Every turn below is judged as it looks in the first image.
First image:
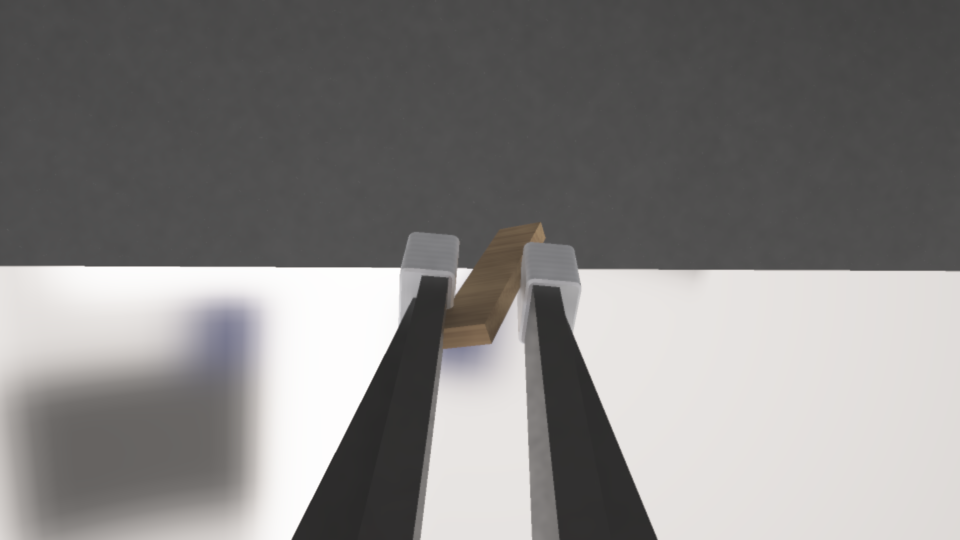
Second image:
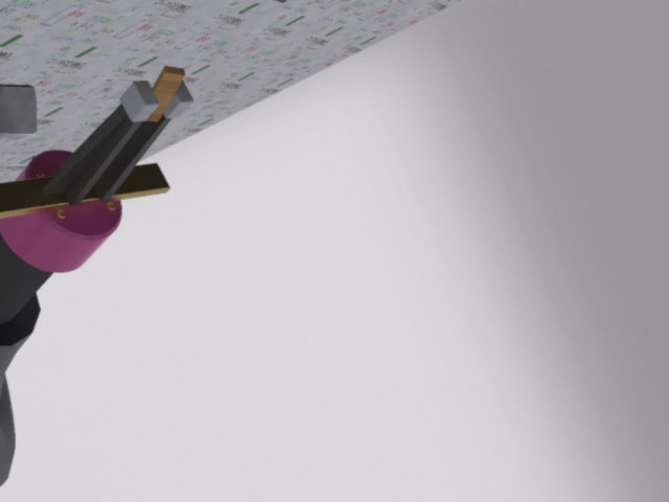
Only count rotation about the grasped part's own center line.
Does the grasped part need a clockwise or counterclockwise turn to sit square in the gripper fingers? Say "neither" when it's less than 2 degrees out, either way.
Clockwise
